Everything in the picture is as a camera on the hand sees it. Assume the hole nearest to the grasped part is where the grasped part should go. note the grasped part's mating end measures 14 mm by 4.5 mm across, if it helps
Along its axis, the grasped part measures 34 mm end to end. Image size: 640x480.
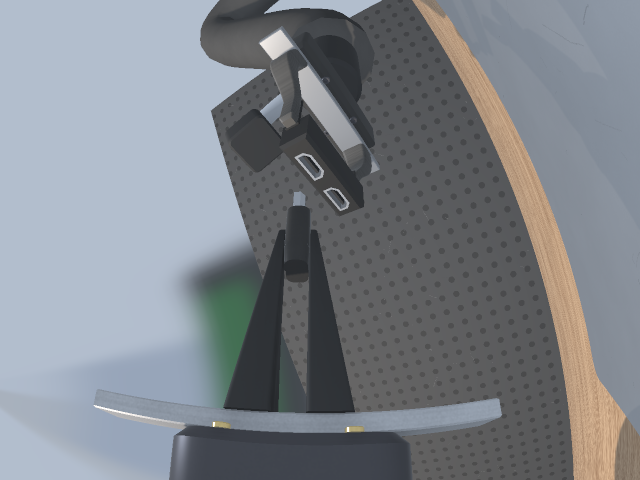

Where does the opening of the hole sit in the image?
[311, 166]
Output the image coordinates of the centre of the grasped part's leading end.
[300, 203]
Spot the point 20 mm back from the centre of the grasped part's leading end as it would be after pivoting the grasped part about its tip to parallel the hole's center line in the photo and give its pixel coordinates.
[296, 240]
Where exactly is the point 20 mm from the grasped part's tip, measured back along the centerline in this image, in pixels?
[298, 240]
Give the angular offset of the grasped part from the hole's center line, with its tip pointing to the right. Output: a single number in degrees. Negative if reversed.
-2
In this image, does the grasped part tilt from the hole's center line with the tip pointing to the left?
Yes
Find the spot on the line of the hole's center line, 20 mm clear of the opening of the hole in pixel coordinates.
[308, 196]
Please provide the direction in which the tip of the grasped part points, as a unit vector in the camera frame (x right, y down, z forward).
[0.00, -0.77, 0.63]
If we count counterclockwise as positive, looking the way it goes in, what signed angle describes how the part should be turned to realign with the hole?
32°
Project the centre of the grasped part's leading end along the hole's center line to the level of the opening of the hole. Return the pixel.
[304, 170]
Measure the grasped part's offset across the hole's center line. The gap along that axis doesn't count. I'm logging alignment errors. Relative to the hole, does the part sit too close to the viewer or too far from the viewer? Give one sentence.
It sits too far from the viewer.
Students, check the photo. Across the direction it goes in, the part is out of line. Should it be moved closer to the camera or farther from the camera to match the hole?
Closer
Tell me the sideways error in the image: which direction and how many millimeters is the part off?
Left, 3.0 mm
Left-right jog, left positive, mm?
-3.0 mm
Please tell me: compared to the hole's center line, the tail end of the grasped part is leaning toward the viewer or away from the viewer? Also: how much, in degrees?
1° toward
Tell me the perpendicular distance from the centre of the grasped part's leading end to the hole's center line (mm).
4.3
